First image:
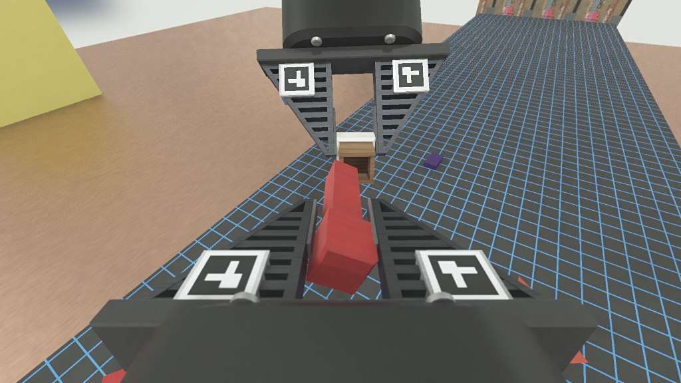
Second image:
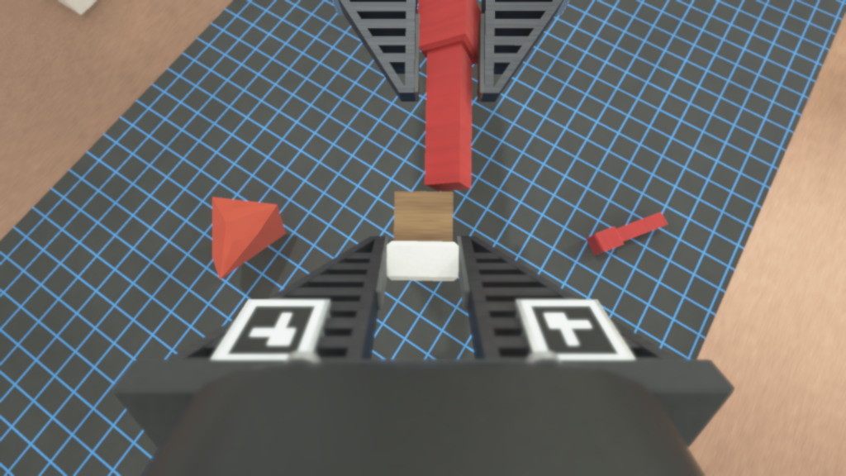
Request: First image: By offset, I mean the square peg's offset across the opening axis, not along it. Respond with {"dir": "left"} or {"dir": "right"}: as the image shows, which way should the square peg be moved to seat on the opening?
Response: {"dir": "right"}

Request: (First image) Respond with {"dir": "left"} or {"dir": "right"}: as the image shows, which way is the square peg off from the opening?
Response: {"dir": "left"}

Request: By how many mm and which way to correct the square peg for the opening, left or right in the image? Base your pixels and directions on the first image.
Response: 7.1 mm right

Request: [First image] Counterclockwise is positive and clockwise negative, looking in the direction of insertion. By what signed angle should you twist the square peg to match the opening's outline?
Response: +24°

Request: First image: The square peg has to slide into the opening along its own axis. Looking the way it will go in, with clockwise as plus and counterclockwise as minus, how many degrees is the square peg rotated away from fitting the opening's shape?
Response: +24°

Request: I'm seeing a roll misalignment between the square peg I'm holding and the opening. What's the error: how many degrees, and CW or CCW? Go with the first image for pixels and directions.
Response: 24° CW

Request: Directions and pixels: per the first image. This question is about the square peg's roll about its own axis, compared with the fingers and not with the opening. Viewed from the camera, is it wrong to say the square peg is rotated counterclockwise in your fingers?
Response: Yes

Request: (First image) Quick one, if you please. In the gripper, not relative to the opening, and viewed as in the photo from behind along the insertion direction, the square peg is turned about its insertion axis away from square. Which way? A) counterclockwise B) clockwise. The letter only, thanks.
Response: B

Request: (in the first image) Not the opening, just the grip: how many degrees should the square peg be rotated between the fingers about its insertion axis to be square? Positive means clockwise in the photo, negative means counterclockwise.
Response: -24°
